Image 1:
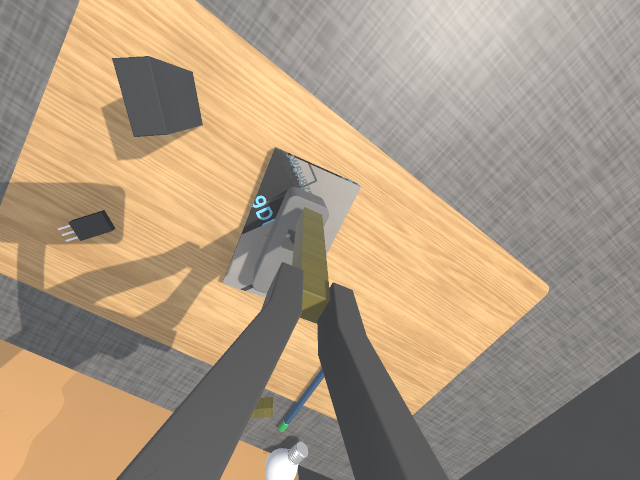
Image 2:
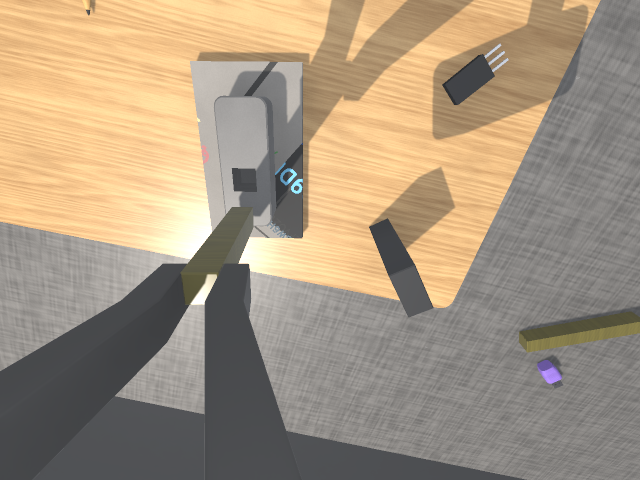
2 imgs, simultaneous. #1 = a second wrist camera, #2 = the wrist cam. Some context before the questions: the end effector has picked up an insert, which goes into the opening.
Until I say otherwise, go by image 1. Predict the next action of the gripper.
Swing the insert's rear end 5.1° to the right, pivoting on its tip. Move the insert 13 mm to the left and 18 mm further from the camera. Then slide it straight in.
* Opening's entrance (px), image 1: (294, 241)
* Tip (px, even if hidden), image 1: (309, 219)
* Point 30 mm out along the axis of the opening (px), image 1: (296, 260)
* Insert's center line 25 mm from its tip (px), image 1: (309, 234)
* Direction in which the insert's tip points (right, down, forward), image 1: [0.00, -0.44, 0.90]
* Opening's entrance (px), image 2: (244, 180)
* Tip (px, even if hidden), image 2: (243, 216)
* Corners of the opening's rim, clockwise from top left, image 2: (231, 168), (255, 168), (257, 191), (233, 191)
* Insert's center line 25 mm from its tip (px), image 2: (236, 228)
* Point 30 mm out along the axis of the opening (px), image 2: (233, 192)
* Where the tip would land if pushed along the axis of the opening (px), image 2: (245, 212)
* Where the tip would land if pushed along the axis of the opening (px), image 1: (308, 215)
